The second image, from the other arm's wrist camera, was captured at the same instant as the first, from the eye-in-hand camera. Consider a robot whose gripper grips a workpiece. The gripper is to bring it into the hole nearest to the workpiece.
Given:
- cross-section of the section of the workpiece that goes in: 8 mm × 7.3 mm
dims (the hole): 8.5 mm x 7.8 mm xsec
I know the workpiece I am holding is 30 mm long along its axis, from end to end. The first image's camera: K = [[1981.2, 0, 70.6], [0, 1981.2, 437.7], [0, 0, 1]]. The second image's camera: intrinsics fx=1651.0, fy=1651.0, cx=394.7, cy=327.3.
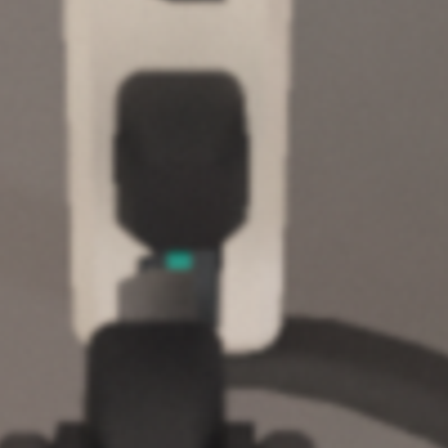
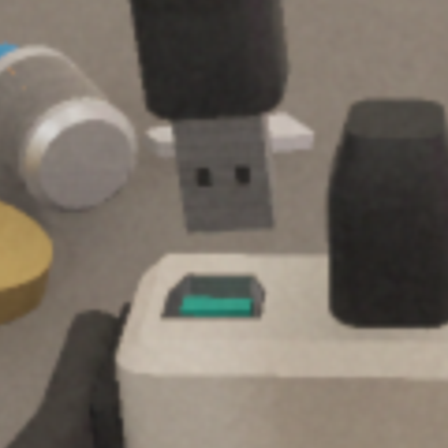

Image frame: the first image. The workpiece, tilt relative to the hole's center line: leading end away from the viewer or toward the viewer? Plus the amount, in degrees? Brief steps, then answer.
If it were straight, the workpiece would be seen about 27° from end-on
It's seen about 31° from end-on
Its rear end leans 31 - 27 = 4° away from the viewer, so its leading end points toward the viewer
Final answer: 4° toward
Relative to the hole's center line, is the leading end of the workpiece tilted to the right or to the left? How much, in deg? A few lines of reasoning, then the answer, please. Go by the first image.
Leading end at (156, 304)
20 mm back along its center line: (155, 423)
If it were straight, that would be at (157, 410)
The difference has a component of 2.6 px to the left
At about 11.58 px/mm, that's 2.6 / 11.58 = 0.2 mm
Its rear end leans asin(0.2 / 20) = 1° that way, so its leading end points to the right
Final answer: 1° right
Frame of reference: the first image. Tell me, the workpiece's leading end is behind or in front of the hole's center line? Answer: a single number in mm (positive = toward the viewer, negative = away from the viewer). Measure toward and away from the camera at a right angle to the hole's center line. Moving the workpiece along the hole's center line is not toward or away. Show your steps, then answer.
The first image: leading end at (156, 304), hole at (179, 287)
The second image: leading end at (235, 215), hole at (216, 296)
Let g be the gap along the axis, d the offset away from the first image's camera, and s the offset to the right in the first image
s ≈ -2.2 mm
In the first image it looks 1.5 mm out along the axis: 0.45 g + 0.89 d + 0.01 s = 1.5
In the second image it looks 7.3 mm out along the axis: 0.87 g + 0.06 d - 0.48 s = 7.3
Solving: g = 7.3 mm, d = -2.0 mm
Final answer: 2.0
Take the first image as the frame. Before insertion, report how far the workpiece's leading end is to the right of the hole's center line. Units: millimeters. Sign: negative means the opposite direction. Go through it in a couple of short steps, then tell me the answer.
Leading end at (156, 304), hole at (179, 287)
Gap along the axis ≈ 7.3 mm
Pushed straight in, it lands at (156, 270)
Its miss has a component of 22.6 px to the left
Scale that way ≈ 10.19 px/mm
Offset = 22.6 / 10.19 = 2.2 mm
Final answer: -2.2
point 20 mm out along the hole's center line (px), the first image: (182, 387)
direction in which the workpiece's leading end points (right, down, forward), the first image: [0.04, -0.57, 0.82]
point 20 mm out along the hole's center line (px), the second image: (204, 96)
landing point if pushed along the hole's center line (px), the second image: (238, 284)
